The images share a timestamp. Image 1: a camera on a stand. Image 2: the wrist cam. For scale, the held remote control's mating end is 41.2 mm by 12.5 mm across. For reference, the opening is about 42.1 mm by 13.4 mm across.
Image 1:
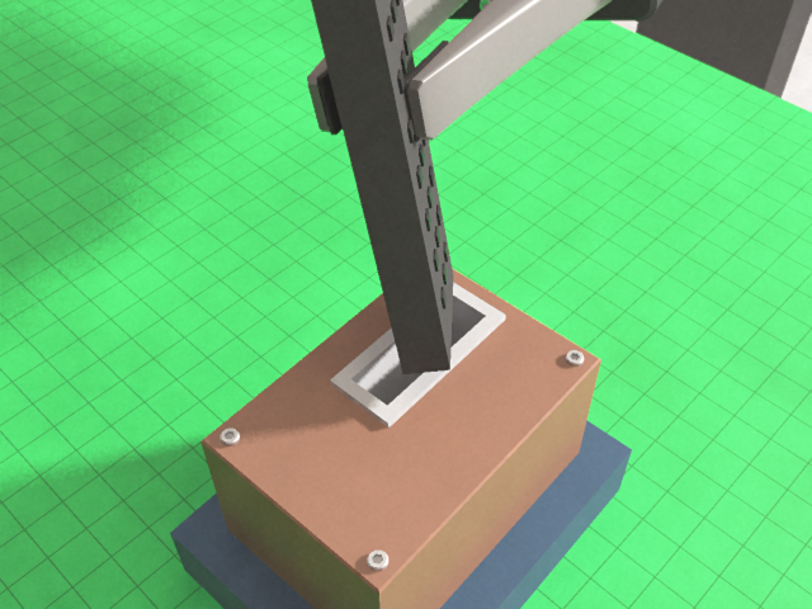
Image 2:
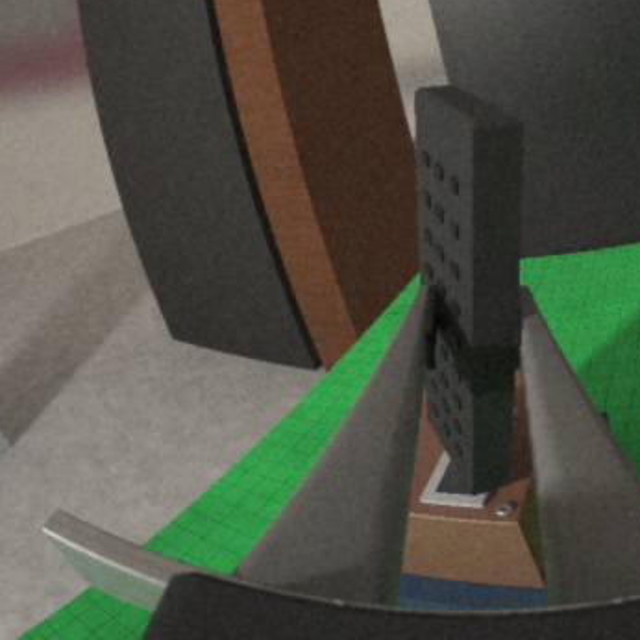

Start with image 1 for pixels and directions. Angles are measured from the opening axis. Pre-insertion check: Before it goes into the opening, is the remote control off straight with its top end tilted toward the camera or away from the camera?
Its top end is tilted 10° away from the camera.
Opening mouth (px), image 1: (420, 346)
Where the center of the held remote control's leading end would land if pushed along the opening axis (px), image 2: (468, 461)
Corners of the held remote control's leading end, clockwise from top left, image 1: (417, 286), (449, 282), (445, 370), (409, 374)
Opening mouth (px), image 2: (471, 453)
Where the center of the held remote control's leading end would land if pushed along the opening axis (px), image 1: (430, 336)
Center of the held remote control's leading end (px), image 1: (430, 325)
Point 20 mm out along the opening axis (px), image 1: (421, 298)
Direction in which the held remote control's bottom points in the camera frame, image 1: [0.18, 0.78, 0.60]
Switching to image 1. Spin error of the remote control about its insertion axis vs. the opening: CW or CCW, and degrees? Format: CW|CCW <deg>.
CCW 39
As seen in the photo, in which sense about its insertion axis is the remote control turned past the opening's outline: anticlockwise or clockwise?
anticlockwise
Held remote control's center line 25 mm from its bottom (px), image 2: (464, 408)
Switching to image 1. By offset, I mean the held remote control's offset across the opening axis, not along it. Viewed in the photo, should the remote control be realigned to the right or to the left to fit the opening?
Left
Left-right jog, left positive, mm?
3 mm
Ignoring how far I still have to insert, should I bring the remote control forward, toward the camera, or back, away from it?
I should bring it forward.
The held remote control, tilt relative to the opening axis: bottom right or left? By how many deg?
10 degrees right
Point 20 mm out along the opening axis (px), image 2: (457, 416)
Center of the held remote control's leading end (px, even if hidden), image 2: (465, 453)
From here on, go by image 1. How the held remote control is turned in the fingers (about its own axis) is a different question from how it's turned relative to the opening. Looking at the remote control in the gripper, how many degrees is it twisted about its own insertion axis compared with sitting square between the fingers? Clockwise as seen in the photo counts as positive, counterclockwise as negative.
-23°
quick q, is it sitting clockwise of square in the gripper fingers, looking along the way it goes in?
no
